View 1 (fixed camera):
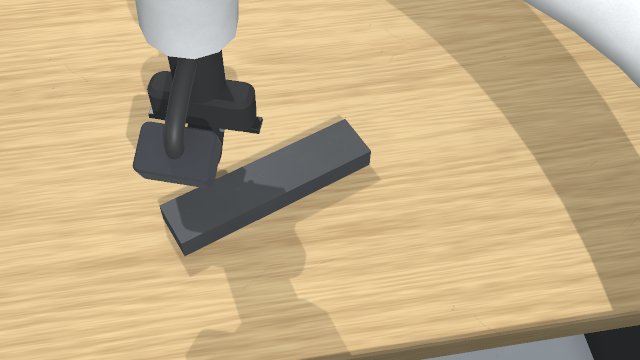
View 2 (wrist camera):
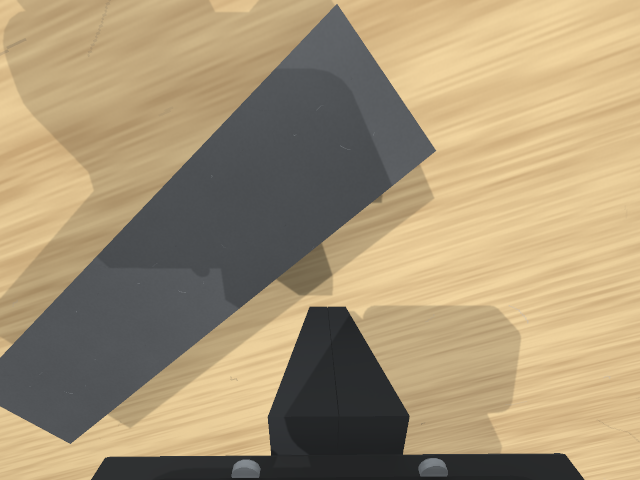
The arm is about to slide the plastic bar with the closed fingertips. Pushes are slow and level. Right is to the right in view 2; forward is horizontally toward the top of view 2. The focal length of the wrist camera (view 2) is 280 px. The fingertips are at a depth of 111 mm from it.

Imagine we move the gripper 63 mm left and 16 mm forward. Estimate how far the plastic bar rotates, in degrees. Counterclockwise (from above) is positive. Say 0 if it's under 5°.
0
